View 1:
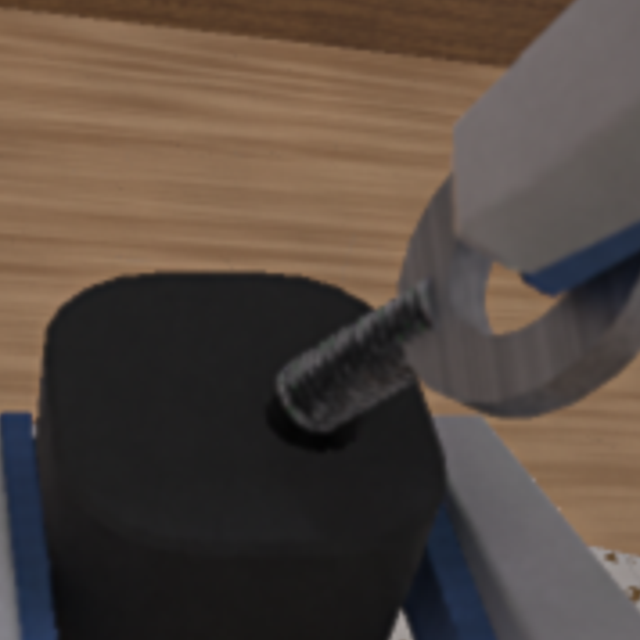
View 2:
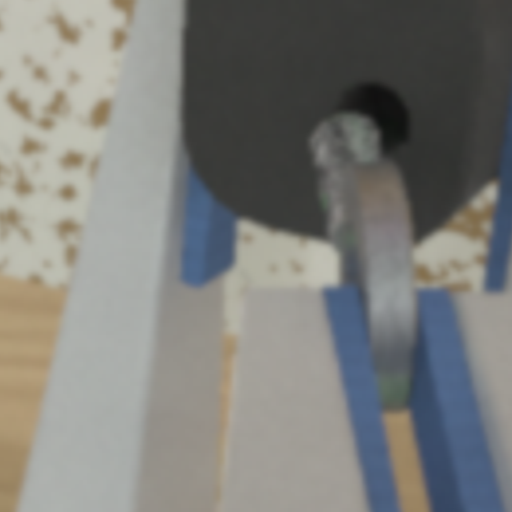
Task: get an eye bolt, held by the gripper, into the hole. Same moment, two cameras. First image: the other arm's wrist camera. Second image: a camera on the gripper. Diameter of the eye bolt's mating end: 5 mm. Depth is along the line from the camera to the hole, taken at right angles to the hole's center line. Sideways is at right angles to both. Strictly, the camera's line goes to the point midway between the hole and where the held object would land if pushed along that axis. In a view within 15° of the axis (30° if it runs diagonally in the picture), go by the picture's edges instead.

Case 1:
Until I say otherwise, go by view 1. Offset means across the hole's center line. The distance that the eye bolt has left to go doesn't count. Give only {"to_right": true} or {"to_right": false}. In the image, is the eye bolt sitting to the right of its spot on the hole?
{"to_right": false}

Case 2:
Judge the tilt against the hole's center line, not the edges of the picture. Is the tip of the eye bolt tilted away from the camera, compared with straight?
Yes

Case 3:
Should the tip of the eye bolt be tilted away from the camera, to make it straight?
No

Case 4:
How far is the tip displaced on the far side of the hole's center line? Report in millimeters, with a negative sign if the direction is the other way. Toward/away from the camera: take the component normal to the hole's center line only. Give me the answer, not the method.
-1

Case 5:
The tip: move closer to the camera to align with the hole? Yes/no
No

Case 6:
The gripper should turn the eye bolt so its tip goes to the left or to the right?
So the tip goes to the right.

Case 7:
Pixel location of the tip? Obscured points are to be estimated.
[305, 398]

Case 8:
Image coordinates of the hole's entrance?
[313, 416]

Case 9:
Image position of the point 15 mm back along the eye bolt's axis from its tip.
[495, 285]

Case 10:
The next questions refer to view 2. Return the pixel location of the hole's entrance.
[372, 121]

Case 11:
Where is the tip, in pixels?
[344, 139]

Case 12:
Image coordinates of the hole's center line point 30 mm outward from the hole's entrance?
[188, 257]

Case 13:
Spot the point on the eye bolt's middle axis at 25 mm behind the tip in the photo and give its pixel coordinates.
[389, 359]

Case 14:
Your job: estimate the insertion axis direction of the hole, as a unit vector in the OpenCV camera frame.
[0.54, -0.38, 0.75]

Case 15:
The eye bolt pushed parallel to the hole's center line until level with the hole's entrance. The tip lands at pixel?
[357, 130]

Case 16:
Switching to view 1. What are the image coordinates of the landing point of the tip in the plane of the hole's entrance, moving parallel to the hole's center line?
[298, 426]

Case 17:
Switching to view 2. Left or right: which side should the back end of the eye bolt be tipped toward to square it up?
Left

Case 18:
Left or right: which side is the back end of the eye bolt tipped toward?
Right
